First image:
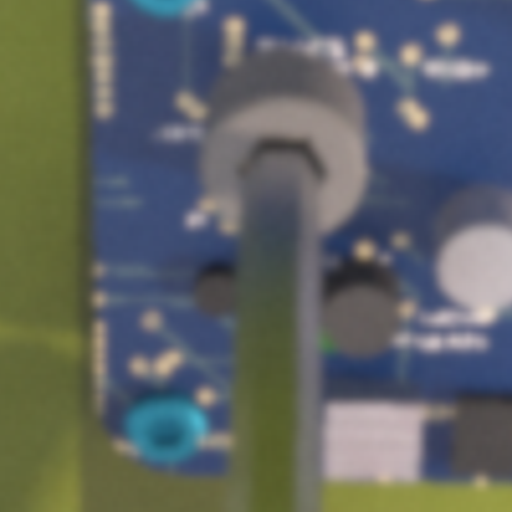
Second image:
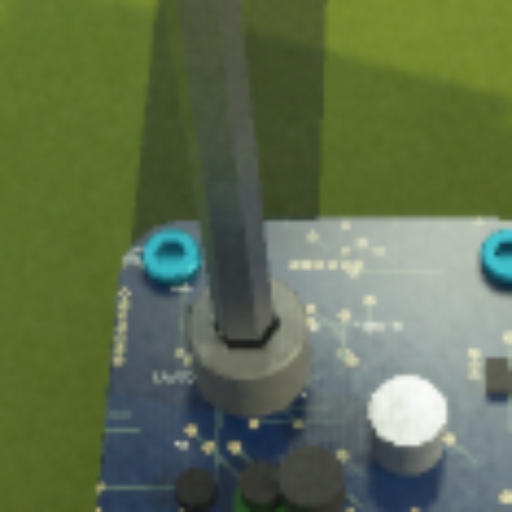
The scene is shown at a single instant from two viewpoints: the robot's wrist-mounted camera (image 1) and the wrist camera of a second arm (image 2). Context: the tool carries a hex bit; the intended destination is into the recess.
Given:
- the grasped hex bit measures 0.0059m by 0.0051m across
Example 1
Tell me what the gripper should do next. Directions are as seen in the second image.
It's lined up and straight, so slide it straight in.
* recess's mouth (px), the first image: (282, 172)
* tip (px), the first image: (280, 182)
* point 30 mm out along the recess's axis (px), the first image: (277, 402)
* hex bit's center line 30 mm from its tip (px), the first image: (275, 414)
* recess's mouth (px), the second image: (246, 323)
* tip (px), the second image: (244, 319)
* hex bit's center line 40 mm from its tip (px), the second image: (209, 57)
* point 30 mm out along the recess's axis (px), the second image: (221, 138)
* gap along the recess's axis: 1.0 mm
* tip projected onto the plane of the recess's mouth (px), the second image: (245, 325)
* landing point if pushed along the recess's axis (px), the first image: (281, 175)
